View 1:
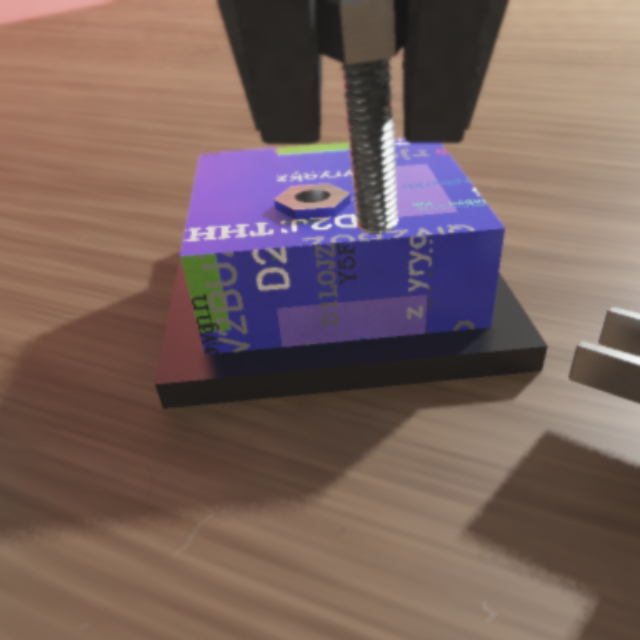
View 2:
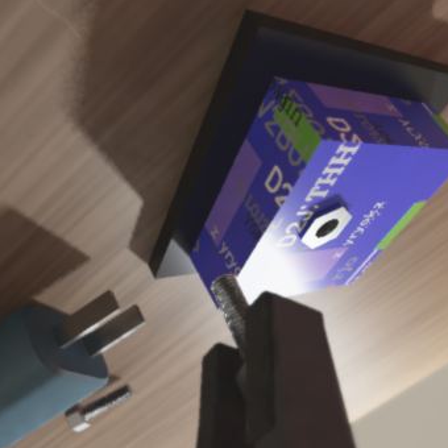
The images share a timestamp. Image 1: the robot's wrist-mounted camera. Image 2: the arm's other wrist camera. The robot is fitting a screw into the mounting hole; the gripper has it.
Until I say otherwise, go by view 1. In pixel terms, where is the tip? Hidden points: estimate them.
(376, 223)
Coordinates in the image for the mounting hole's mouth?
(312, 196)
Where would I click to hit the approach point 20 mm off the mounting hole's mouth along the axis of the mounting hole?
(301, 61)
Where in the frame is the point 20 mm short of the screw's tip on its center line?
(365, 57)
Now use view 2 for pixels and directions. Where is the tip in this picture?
(224, 282)
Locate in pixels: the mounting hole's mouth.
(327, 228)
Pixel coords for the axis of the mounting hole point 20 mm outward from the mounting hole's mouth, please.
(373, 294)
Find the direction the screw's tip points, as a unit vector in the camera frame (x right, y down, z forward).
[-0.38, -0.79, 0.49]
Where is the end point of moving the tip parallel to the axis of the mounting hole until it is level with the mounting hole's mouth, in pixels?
(212, 262)
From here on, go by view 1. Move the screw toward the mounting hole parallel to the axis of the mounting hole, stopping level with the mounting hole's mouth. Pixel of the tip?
(377, 261)
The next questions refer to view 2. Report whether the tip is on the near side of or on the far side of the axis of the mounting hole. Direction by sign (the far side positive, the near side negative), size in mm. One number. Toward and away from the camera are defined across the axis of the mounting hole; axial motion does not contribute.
-16.2
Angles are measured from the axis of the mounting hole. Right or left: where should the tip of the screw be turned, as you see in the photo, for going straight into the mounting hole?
left
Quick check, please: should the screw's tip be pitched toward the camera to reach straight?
Yes
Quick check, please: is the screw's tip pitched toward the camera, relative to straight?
No
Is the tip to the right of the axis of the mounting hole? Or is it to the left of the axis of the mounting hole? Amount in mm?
left, 25.5 mm
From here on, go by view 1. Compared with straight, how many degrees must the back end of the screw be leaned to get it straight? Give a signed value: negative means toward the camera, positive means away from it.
+9.3°
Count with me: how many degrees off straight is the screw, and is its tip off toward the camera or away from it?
9.3 degrees, away from the camera.
